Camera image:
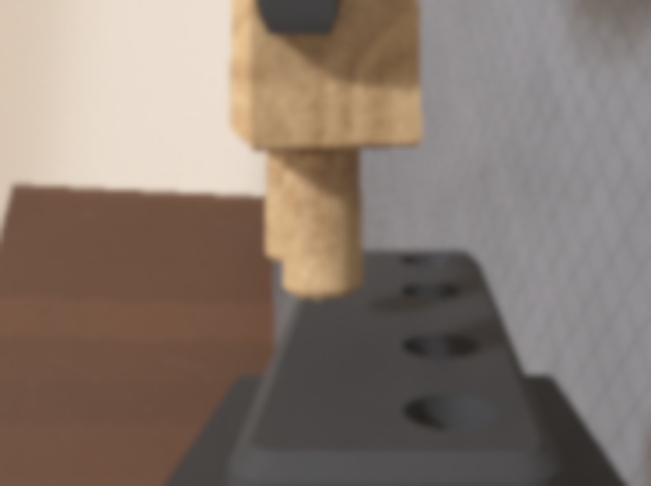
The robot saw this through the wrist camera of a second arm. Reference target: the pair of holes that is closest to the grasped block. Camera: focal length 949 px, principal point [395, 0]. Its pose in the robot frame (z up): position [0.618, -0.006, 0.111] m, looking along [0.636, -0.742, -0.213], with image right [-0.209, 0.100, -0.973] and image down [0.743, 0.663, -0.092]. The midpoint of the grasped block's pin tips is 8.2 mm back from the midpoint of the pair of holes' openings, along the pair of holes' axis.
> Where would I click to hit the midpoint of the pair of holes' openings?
[445, 374]
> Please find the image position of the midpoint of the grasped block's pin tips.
[310, 272]
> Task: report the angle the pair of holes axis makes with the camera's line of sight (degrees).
72°
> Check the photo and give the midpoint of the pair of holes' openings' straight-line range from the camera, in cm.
9.4 cm
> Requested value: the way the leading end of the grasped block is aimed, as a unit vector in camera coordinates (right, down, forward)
[0.01, 1.00, -0.09]
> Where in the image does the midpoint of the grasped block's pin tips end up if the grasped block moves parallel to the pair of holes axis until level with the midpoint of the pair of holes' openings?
[310, 358]
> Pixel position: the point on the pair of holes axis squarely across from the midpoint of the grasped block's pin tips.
[445, 284]
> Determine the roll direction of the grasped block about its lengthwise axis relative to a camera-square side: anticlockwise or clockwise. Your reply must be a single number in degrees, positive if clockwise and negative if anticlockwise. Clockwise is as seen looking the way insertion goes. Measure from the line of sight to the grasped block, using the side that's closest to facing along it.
-7
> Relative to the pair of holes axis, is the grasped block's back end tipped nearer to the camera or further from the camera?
Further
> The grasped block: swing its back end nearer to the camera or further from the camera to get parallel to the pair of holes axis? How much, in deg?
Nearer, 2°
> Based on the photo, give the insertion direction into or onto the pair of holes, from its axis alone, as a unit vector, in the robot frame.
[0.70, 0.71, -0.08]
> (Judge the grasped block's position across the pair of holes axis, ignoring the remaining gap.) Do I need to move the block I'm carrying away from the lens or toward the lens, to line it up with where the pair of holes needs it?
I need to move it toward the lens.
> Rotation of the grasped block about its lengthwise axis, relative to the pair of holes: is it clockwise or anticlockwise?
Anticlockwise
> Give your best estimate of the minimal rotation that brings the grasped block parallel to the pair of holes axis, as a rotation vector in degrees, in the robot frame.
[0, 0, -2]
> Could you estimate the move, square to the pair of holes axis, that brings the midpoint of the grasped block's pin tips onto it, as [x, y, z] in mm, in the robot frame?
[-6.0, 4.7, -11.5]
